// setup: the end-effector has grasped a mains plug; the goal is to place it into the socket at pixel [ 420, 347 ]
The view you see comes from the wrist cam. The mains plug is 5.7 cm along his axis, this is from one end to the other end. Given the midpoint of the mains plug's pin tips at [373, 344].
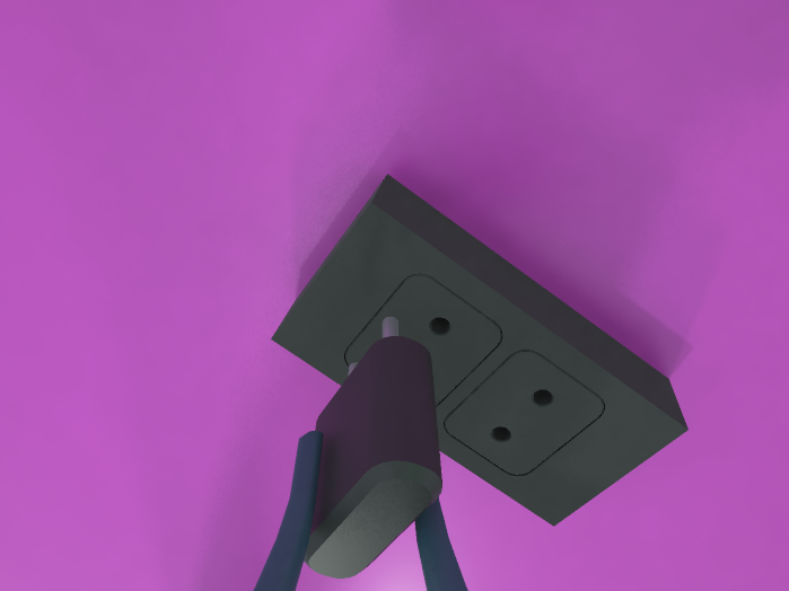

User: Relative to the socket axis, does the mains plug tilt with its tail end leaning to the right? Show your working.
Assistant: Leading end at [373, 344]
50 mm back along its center line: [368, 500]
If it were straight, that would be at [325, 478]
The difference has a component of 46.7 px to the right
At about 4.81 px/mm, that's 46.7 / 4.81 = 9.7 mm
Its tail end leans asin(9.7 / 50) = 11° that way, so its leading end points to the left
Final answer: yes
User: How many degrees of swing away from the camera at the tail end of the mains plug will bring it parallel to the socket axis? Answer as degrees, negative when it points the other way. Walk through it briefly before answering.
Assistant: If it were straight, the mains plug would be seen about 36° from end-on
It's seen about 41° from end-on
Its tail end leans 41 - 36 = 5° further from the camera, so its leading end points nearer to the camera
Final answer: -5
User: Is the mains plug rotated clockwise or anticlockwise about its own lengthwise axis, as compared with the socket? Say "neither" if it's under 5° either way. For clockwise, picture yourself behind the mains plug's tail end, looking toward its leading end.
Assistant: neither
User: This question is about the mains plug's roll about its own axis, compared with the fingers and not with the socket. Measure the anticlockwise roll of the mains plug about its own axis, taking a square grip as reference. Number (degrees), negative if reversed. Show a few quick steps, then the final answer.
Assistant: Across its leading end, its midline runs from [366, 341] to [379, 347]
Square in the fingers, that would run from [365, 344] to [380, 344]
So it's rolled about 30° clockwise
Final answer: -30
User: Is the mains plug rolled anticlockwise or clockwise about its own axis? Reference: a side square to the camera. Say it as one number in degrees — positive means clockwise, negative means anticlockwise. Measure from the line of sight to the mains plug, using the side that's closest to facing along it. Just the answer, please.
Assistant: 28
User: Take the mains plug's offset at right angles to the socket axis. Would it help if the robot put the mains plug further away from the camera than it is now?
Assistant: Yes
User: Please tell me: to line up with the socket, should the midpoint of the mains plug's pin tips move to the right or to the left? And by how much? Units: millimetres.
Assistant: right, 13.2 mm
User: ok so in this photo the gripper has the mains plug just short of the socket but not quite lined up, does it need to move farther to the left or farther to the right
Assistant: farther to the right
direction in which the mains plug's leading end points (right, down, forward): [0.00, -0.56, 0.83]
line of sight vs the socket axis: 35°
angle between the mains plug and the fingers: 0°
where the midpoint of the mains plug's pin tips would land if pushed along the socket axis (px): [379, 327]
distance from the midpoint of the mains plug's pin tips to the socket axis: 13.5 mm
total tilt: 12°
